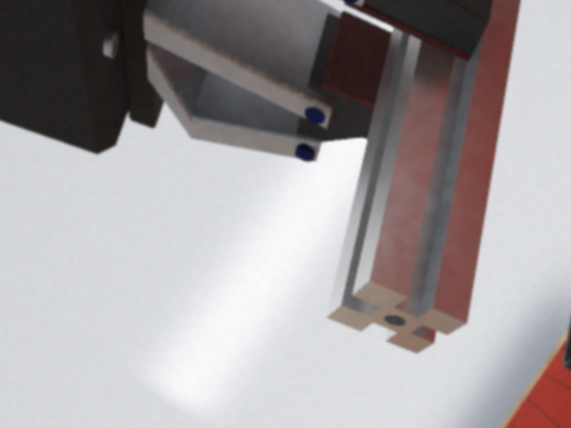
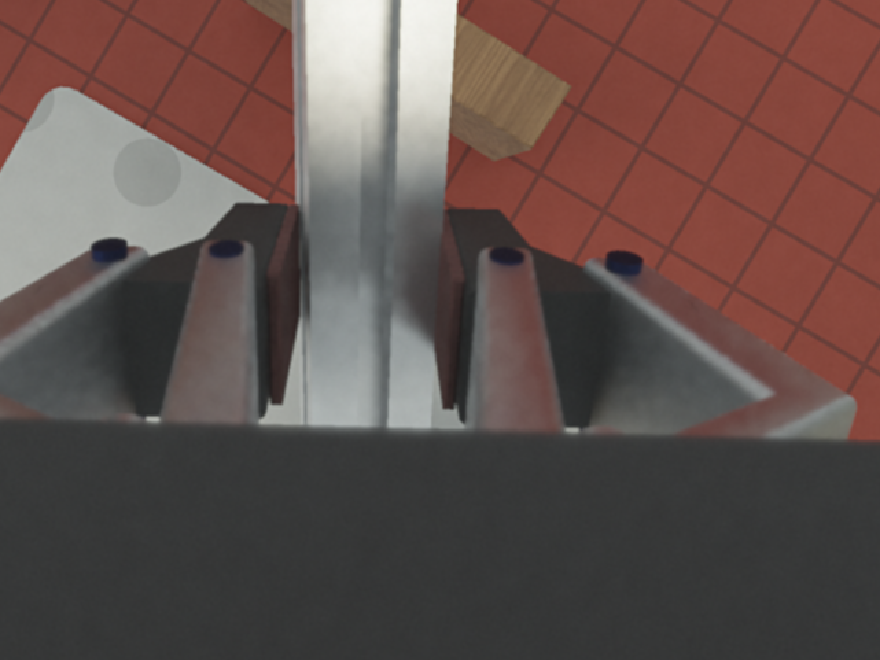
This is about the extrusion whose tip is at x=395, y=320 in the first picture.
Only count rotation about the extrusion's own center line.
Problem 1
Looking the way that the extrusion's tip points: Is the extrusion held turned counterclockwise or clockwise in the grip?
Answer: counterclockwise
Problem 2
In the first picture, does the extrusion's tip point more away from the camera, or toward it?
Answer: toward
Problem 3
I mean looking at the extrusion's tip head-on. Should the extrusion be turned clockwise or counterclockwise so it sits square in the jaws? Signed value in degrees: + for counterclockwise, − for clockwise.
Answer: 12
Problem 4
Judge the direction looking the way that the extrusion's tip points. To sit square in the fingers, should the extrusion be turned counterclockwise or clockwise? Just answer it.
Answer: clockwise
